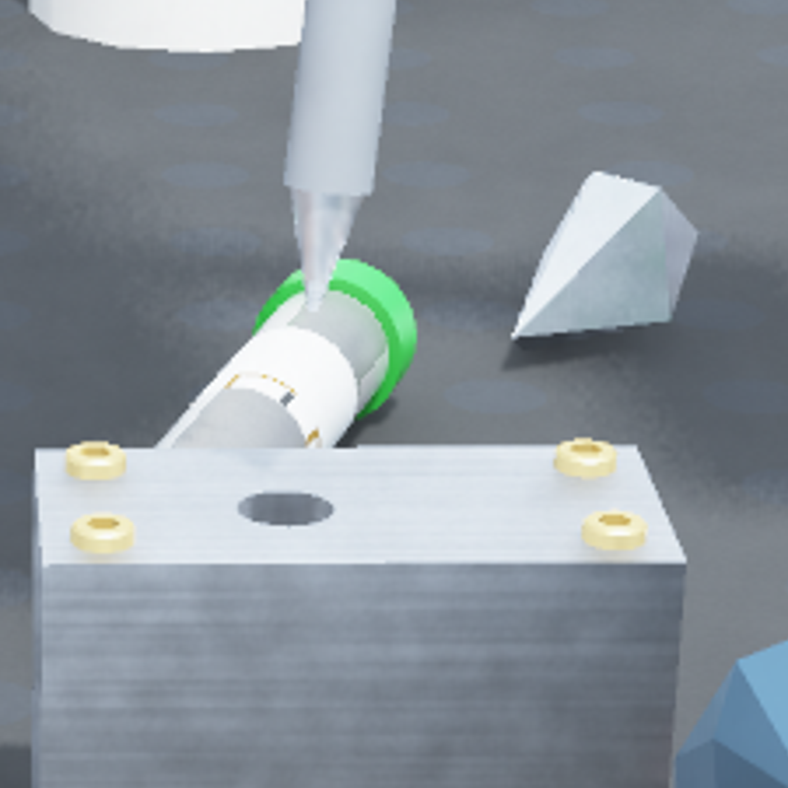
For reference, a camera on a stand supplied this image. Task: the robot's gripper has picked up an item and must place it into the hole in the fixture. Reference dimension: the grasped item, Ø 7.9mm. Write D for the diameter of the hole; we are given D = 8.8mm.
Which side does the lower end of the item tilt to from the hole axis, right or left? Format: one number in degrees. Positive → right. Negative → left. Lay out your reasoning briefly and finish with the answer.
Lower end at [312, 311]
20 mm back along its center line: [340, 85]
If it were straight, that would be at [320, 91]
The difference has a component of 19.7 px right
At about 11.51 px/mm, that's 19.7 / 11.51 = 1.7 mm
Its back end leans asin(1.7 / 20) = 5° that way, so its lower end points left
Final answer: -5
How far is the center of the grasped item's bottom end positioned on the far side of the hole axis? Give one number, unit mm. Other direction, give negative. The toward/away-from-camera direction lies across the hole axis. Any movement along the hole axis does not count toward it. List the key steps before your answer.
Lower end at [312, 311], hole at [285, 508]
Gap along the axis ≈ 17.8 mm
Pushed straight in, it lands at [305, 498]
Its miss has a component of 10.8 px away from the camera
Scale that way ≈ 3.94 px/mm
Offset = 10.8 / 3.94 = 2.7 mm
Final answer: 2.7
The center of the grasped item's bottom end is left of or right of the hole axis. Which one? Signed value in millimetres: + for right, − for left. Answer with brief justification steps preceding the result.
Lower end at [312, 311], hole at [285, 508]
Gap along the axis ≈ 17.8 mm
Pushed straight in, it lands at [305, 498]
Its miss has a component of 19.3 px right
Scale that way ≈ 11.1 px/mm
Offset = 19.3 / 11.1 = 1.7 mm
Final answer: 1.7
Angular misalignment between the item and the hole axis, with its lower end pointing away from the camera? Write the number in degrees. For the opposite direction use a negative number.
-9
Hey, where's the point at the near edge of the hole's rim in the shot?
[284, 526]
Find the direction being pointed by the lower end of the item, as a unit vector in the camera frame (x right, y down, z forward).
[-0.09, 0.96, 0.28]
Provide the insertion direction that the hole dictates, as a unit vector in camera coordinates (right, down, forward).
[0.02, 0.91, 0.42]
